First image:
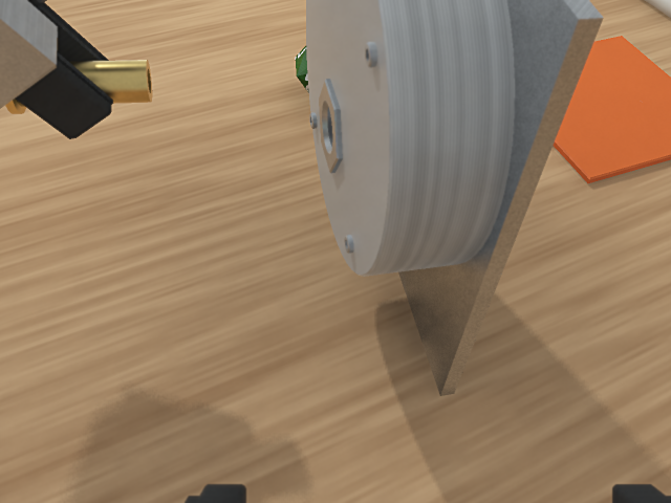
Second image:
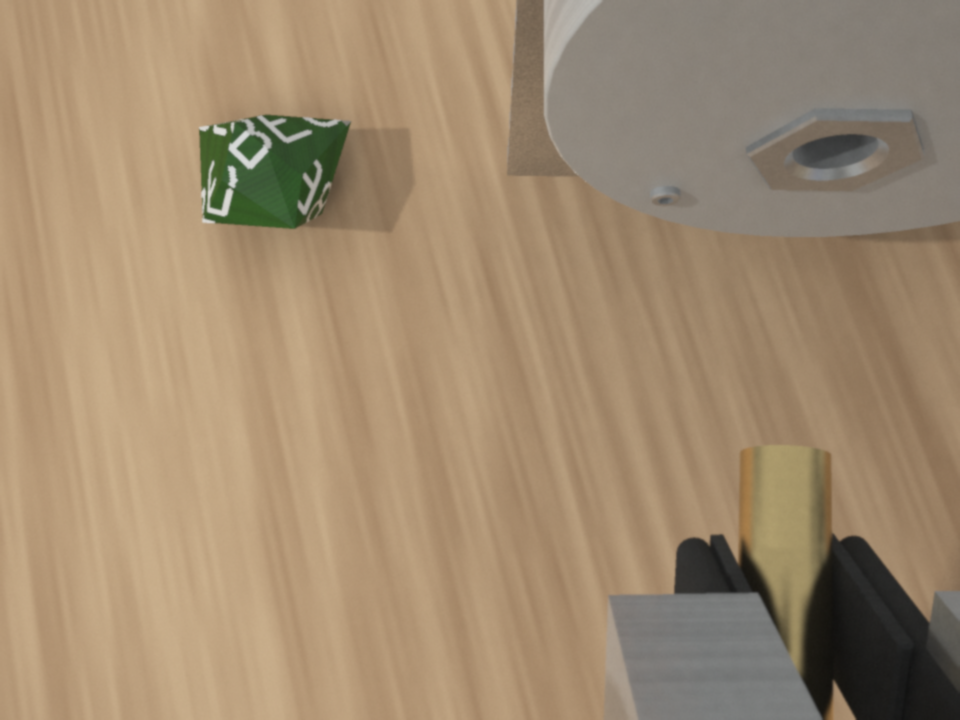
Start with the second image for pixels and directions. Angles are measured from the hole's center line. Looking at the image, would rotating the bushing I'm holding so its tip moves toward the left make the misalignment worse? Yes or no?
No
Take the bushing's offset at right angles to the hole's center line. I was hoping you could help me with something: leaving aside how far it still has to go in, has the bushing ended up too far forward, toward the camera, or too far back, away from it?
forward
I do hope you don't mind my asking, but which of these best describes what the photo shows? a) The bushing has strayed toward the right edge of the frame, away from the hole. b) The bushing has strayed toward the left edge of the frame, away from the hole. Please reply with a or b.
b
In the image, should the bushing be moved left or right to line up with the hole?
Right
